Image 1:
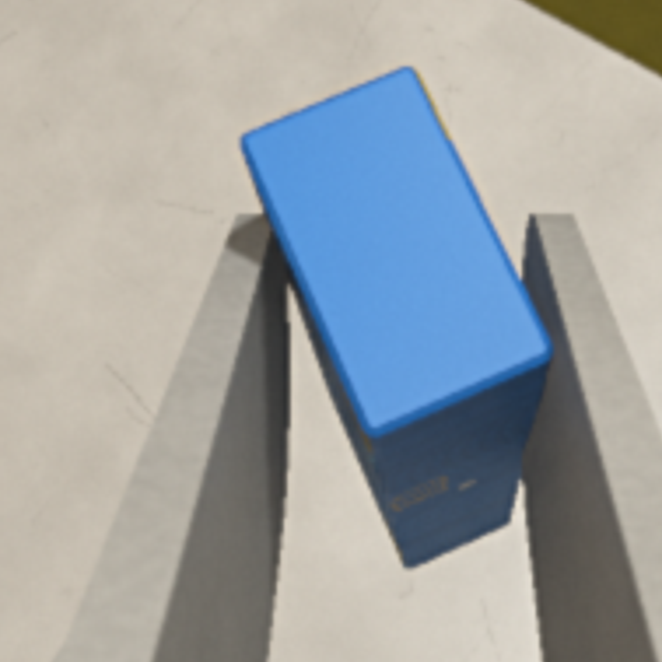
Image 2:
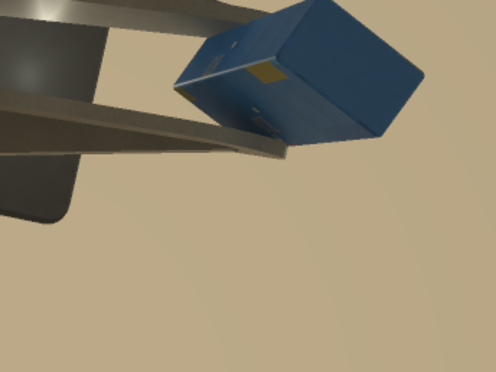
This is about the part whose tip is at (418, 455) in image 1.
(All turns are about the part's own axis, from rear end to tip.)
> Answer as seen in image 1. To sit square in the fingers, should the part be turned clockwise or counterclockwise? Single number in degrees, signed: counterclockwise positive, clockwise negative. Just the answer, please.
-24
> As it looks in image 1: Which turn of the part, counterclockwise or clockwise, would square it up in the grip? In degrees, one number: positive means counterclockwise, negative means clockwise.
-24
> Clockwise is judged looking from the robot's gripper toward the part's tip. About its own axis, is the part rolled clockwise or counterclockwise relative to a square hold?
Counterclockwise
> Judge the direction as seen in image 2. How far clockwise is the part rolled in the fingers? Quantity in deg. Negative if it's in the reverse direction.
24
